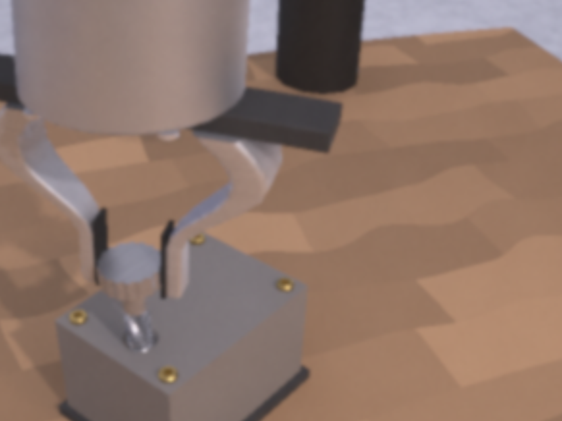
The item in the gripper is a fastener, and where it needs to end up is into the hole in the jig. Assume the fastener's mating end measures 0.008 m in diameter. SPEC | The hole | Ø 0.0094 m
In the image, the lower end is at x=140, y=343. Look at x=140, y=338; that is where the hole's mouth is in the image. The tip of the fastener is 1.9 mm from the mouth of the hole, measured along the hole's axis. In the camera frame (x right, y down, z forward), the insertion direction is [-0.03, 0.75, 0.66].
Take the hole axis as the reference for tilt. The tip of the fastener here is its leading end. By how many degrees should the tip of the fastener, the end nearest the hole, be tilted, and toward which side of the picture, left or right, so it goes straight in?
3° to the left
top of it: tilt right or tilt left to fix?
right
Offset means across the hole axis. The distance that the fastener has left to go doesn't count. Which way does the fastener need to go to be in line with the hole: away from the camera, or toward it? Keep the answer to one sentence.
It needs to go away from the camera.
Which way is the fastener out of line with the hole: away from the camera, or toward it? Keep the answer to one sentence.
It is out of line toward the camera.
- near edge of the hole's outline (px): x=141, y=348
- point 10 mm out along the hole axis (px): x=138, y=313
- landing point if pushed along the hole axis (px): x=141, y=348
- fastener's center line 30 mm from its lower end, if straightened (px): x=135, y=265
